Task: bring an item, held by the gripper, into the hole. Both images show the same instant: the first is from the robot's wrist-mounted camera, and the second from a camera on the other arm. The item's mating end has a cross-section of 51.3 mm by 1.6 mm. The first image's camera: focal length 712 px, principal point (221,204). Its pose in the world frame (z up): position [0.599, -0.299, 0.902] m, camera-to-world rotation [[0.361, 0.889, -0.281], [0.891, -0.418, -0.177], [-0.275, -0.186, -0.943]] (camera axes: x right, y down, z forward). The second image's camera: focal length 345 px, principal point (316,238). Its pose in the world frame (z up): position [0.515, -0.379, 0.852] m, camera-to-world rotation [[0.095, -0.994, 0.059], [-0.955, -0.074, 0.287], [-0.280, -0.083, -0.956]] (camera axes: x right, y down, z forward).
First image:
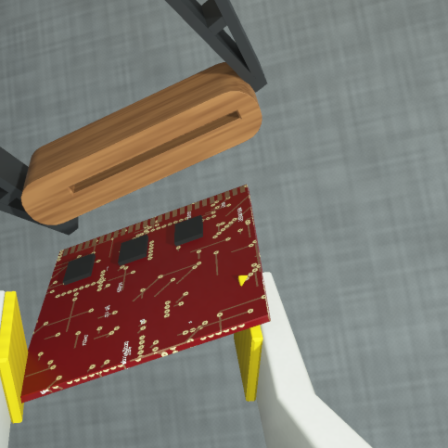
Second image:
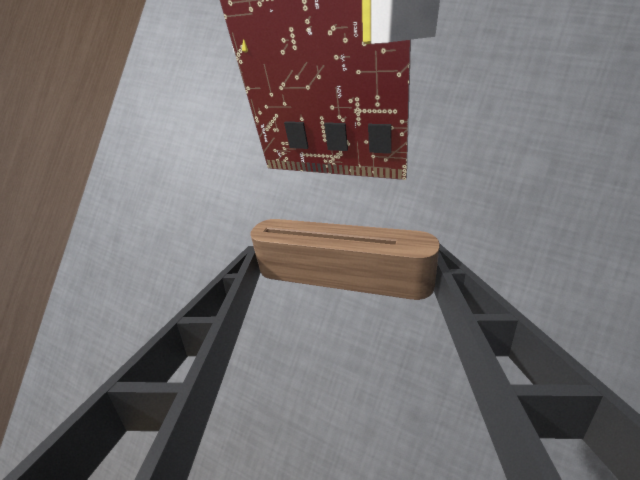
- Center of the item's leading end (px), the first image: (152,220)
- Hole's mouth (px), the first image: (153,154)
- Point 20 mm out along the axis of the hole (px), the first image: (154,193)
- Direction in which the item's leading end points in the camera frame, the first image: [-0.04, -0.45, 0.89]
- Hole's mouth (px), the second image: (326,235)
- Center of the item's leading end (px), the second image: (332,172)
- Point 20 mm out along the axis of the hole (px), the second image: (321,188)
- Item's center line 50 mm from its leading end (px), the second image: (308,5)
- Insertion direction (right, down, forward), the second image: [0.11, 0.81, 0.58]
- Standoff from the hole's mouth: 24.0 mm
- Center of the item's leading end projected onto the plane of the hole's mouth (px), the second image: (337,229)
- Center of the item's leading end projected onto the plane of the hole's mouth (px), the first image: (151,171)

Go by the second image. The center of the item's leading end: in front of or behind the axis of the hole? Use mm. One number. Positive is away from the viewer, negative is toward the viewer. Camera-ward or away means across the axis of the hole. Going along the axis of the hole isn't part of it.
+3.5

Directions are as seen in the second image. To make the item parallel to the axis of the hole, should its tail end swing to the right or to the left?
Right

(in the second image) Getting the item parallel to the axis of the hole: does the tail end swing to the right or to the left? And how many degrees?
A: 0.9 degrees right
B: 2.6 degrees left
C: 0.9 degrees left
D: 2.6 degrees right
D

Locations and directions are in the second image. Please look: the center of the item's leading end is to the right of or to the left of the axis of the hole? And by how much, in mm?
Right, 4.4 mm

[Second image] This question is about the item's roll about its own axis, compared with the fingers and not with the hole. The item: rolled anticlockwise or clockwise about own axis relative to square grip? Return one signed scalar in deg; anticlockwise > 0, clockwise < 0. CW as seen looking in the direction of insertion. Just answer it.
+21.3

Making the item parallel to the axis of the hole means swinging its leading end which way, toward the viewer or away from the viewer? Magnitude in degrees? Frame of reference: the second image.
Toward, 7.5 degrees

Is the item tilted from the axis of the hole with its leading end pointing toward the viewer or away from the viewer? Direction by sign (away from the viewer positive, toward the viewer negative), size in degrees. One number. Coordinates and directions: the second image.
+7.5

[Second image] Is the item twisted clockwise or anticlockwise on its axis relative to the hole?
Clockwise

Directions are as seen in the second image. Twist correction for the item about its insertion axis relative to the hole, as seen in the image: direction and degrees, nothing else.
counterclockwise 4.4°

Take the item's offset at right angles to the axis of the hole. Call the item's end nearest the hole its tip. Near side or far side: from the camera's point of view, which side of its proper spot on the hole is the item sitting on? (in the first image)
Far side

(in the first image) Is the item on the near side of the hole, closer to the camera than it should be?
No
